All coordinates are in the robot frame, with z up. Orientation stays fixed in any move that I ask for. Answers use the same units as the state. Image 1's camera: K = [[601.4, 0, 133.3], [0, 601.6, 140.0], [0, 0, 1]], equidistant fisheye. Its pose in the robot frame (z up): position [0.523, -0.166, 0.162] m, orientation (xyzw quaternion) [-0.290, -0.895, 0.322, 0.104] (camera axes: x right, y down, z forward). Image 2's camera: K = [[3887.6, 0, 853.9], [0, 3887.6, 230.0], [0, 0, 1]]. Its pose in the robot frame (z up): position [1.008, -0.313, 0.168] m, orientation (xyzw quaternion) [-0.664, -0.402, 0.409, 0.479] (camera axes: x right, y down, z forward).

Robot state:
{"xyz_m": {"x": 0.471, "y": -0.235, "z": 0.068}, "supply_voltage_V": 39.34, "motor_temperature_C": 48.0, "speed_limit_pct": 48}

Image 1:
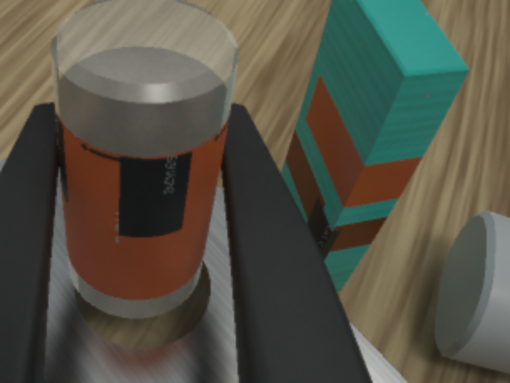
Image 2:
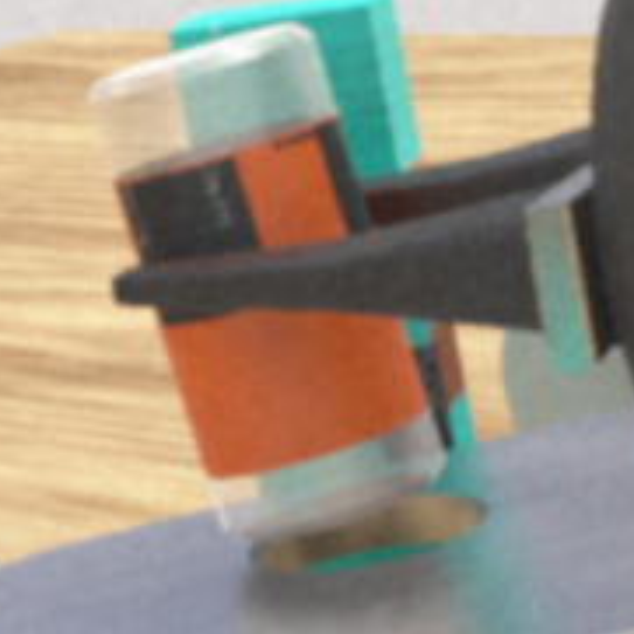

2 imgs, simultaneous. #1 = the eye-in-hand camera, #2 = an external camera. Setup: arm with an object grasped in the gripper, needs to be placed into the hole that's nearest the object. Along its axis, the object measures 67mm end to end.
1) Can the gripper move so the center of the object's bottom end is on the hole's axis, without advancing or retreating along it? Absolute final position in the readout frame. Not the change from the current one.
{"x": 0.471, "y": -0.231, "z": 0.068}
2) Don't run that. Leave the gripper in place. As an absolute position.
{"x": 0.471, "y": -0.235, "z": 0.068}
